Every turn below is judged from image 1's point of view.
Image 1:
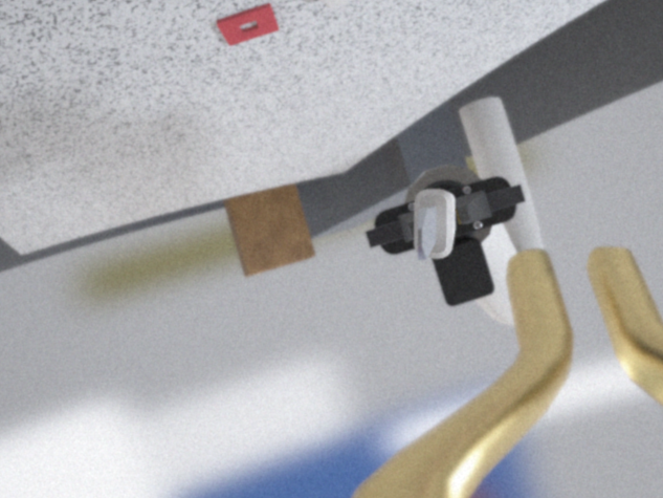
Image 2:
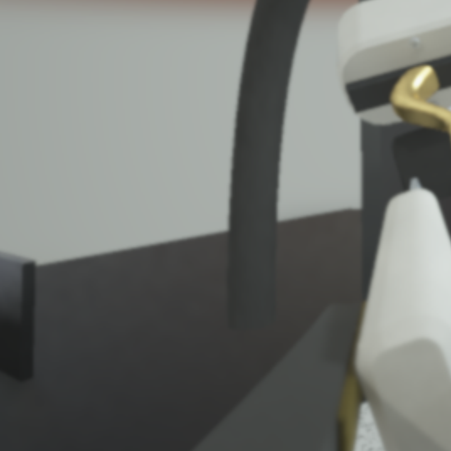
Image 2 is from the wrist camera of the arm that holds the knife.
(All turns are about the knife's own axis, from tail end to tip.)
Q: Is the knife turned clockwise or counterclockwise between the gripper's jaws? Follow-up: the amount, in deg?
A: 18 deg clockwise
